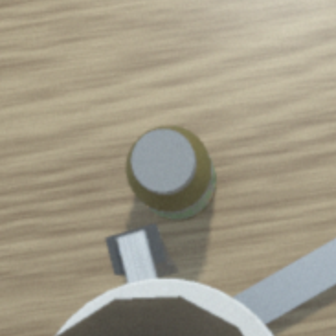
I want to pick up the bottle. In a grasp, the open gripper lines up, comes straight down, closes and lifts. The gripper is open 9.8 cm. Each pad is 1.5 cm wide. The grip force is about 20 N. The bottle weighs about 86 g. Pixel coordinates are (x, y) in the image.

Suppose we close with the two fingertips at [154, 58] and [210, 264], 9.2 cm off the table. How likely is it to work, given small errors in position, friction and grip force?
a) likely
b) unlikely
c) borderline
a
